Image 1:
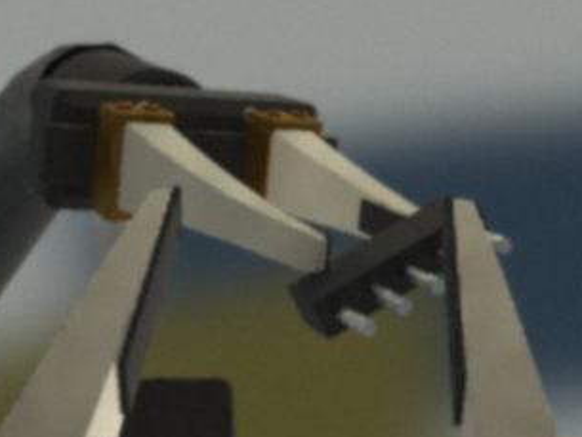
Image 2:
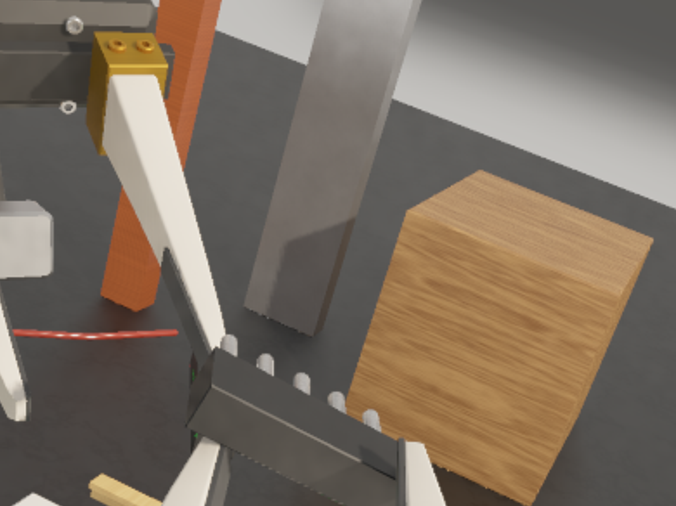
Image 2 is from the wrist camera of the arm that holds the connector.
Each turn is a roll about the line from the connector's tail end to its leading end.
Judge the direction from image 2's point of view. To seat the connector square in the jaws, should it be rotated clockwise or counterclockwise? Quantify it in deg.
Counterclockwise, 30.3°

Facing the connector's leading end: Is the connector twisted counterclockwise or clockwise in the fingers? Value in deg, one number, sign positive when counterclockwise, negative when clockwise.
30.3

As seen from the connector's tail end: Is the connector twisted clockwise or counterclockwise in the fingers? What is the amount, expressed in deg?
Clockwise, 30.3°

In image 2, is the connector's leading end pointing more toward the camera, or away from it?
Away

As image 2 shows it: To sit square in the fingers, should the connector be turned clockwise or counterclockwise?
Counterclockwise
